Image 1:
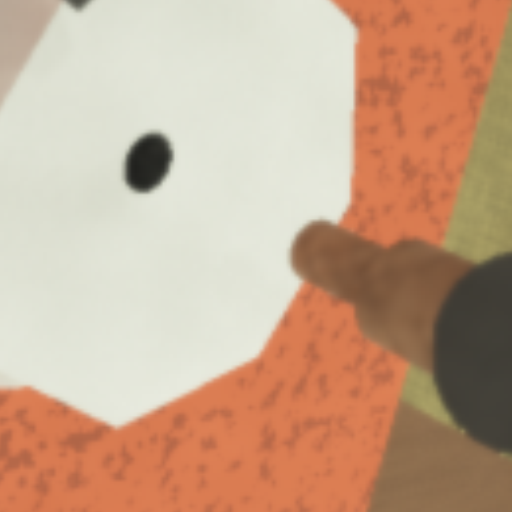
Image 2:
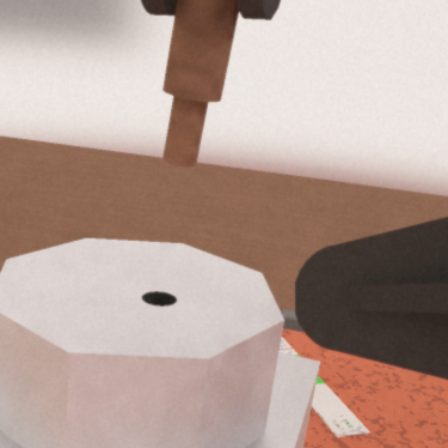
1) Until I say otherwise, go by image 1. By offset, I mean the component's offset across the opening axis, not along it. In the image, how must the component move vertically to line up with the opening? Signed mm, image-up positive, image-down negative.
+0.7 mm

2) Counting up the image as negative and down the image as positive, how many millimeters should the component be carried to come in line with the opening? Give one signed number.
-0.7 mm

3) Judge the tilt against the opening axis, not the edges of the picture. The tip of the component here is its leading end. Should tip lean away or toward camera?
toward

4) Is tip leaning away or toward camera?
away

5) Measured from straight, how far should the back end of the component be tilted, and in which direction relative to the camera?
6°, away from the camera

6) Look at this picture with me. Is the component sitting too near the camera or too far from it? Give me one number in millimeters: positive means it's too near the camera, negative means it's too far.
+1.2 mm
